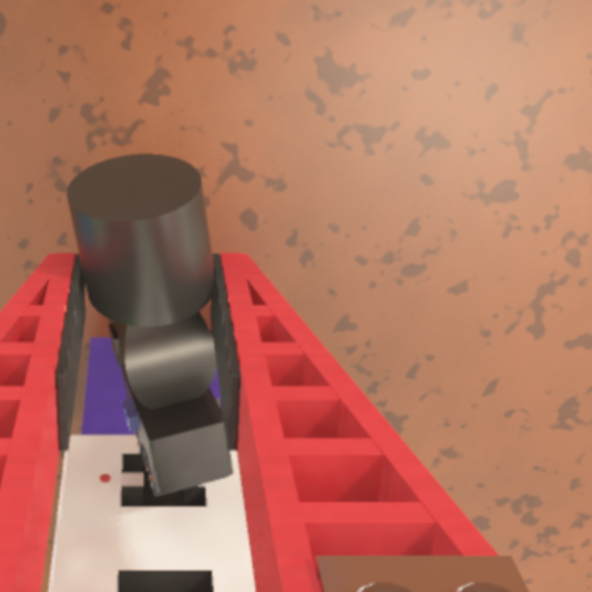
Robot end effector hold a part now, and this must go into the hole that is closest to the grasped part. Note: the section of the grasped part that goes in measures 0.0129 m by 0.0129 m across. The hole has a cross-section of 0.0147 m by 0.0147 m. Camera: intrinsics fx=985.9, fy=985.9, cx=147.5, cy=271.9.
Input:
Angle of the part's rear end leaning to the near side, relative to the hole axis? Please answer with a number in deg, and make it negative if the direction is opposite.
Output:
-0.6
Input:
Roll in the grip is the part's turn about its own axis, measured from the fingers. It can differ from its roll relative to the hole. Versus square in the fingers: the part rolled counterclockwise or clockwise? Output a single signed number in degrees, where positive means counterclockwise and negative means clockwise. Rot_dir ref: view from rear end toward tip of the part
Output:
12.0
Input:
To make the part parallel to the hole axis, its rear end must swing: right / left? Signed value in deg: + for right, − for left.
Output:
9.1
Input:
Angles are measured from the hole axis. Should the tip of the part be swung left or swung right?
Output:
It should be swung left.
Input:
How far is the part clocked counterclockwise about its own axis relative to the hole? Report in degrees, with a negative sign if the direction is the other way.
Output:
12.0
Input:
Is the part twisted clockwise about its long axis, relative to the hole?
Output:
no
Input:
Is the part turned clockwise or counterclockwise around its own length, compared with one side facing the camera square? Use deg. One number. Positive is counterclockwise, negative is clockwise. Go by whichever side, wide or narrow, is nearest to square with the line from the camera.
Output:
7.5
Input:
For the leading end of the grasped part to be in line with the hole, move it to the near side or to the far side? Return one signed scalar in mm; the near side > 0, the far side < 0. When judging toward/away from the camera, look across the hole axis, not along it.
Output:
-2
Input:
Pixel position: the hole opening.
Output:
(163,479)
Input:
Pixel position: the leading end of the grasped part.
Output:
(183,465)
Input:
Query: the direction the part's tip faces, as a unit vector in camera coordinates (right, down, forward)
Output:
[0.16, 0.88, 0.44]
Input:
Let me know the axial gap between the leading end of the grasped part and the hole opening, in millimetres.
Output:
4
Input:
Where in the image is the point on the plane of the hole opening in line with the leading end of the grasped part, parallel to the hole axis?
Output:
(182,485)
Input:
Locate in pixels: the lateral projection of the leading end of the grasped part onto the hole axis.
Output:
(163,459)
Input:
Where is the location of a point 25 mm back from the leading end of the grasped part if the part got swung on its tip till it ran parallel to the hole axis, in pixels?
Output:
(185,340)
